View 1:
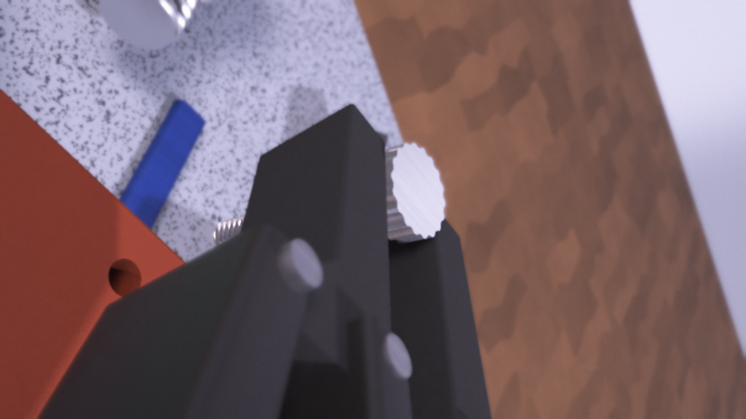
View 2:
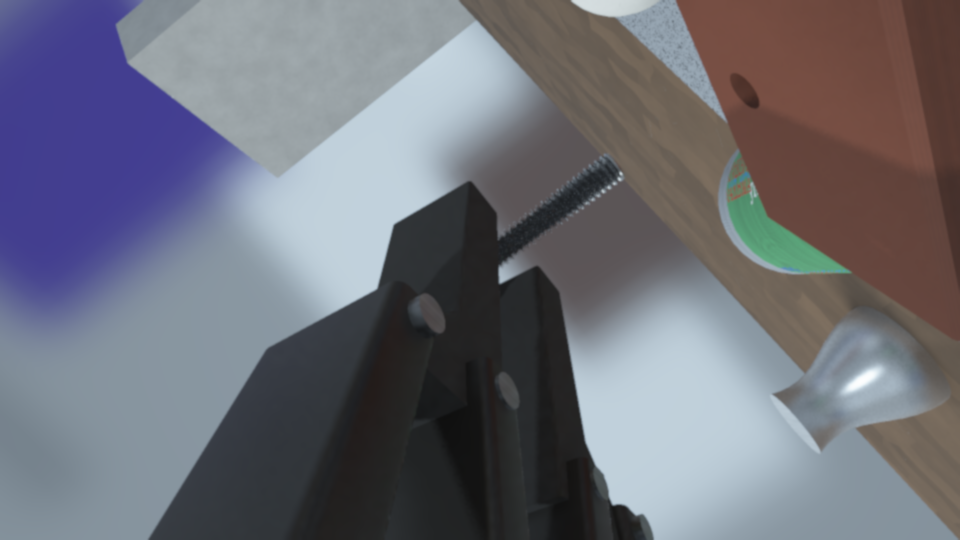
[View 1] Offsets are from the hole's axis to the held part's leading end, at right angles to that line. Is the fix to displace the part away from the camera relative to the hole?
No

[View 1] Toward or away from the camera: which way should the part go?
Toward the camera

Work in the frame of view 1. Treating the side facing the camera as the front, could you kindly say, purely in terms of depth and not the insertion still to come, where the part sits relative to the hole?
Behind it

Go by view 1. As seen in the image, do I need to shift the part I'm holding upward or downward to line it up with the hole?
downward
